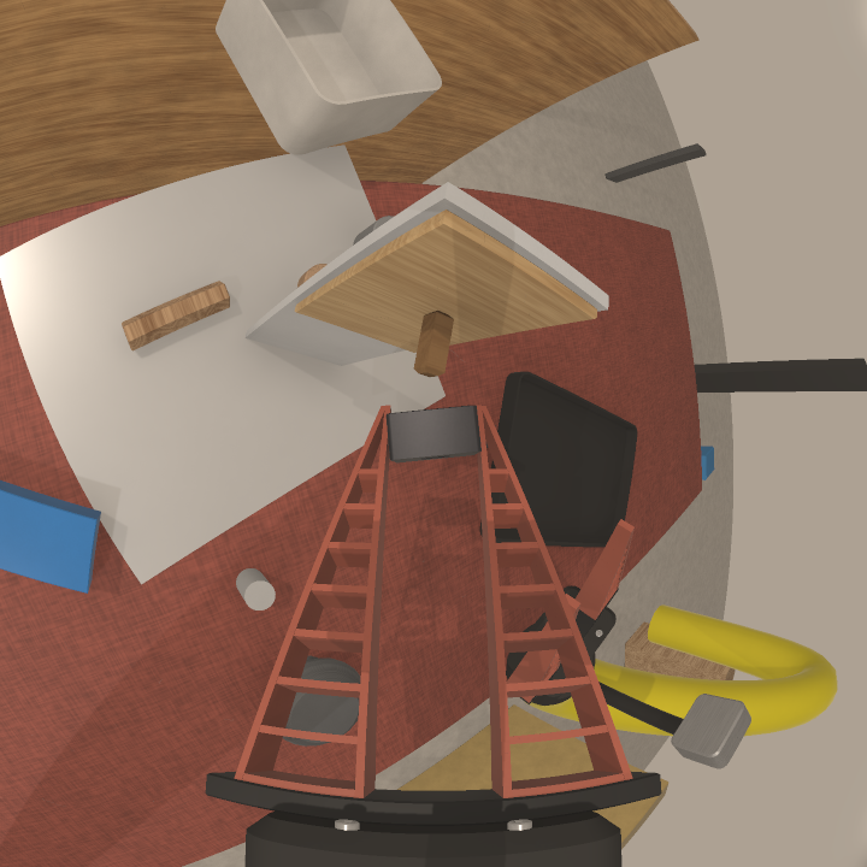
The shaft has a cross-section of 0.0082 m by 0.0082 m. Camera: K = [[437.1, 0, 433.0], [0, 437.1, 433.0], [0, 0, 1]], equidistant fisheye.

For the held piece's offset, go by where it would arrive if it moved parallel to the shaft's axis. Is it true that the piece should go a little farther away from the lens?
Yes

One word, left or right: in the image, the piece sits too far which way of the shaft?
right

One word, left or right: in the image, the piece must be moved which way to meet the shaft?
left

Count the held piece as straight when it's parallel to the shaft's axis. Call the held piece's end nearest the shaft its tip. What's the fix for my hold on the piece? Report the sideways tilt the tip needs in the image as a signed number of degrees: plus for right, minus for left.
15°

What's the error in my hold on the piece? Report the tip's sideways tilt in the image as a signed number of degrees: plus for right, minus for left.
-15°

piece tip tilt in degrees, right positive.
-15
